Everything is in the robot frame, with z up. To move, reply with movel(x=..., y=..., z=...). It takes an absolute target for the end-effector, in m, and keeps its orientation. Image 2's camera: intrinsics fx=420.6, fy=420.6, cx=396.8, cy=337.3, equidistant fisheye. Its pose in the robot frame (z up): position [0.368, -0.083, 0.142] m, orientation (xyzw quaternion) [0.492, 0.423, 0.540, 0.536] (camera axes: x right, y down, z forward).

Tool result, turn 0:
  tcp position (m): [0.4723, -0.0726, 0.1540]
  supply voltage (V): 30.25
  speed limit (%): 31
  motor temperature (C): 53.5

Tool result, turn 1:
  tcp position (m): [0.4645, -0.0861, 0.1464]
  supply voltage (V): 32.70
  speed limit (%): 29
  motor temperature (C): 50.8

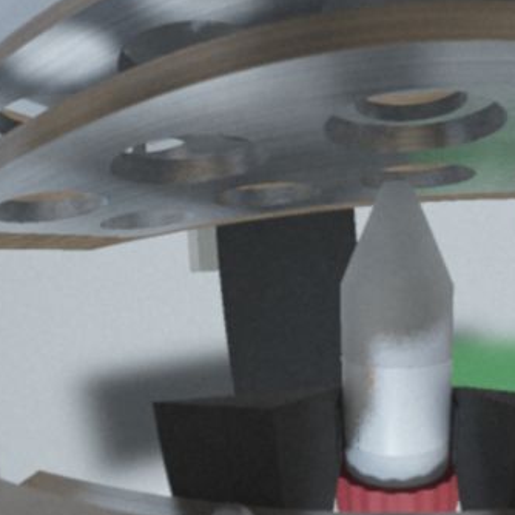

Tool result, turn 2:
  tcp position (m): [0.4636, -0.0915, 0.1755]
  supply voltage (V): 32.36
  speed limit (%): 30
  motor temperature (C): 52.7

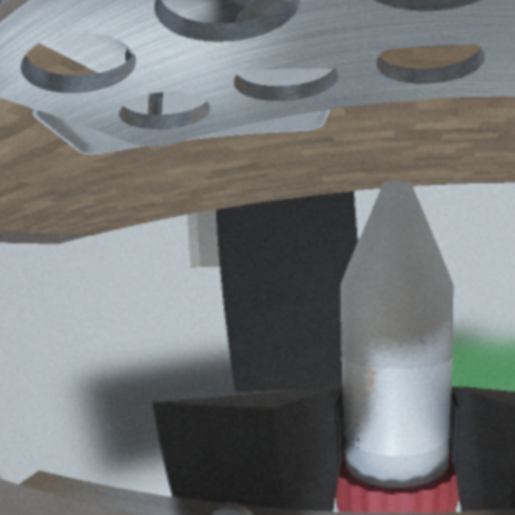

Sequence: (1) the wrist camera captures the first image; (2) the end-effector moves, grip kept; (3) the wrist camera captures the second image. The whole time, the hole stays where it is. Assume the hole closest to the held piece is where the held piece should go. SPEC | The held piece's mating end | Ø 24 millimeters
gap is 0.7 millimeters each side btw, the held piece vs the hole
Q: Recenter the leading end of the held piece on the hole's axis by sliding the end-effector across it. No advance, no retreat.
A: movel(x=0.4673, y=-0.0815, z=0.1755)
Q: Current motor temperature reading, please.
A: 52.7 C
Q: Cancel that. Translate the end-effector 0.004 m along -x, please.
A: movel(x=0.4596, y=-0.0915, z=0.1755)
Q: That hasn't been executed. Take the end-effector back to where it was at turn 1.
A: movel(x=0.4645, y=-0.0861, z=0.1464)
